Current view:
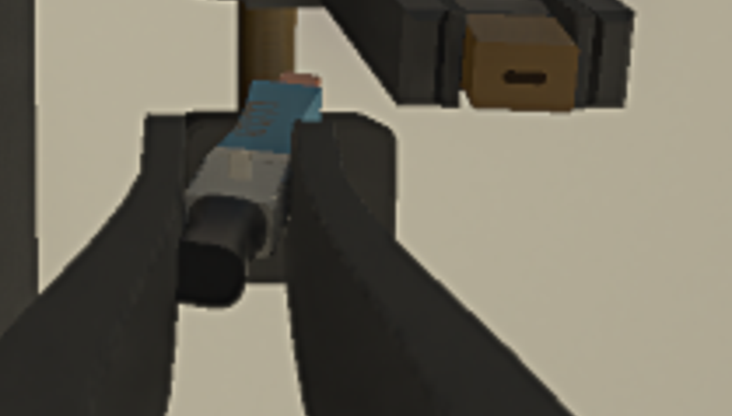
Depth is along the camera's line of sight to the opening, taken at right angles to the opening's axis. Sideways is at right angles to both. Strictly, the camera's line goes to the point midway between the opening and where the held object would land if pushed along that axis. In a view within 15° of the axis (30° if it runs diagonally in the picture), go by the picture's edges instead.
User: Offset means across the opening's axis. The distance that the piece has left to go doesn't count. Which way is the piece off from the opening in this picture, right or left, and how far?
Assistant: Left, 24 mm

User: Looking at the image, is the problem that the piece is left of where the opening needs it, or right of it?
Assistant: It's left of it.

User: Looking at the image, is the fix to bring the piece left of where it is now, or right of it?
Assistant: The fix is to bring it right.

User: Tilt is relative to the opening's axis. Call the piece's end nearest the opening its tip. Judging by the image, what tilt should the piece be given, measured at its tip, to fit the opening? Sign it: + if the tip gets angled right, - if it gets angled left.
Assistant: -10°

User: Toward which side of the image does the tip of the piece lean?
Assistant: Right

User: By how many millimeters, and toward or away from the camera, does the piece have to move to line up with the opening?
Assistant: 11 mm away from the camera.

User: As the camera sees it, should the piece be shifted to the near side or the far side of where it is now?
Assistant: the far side
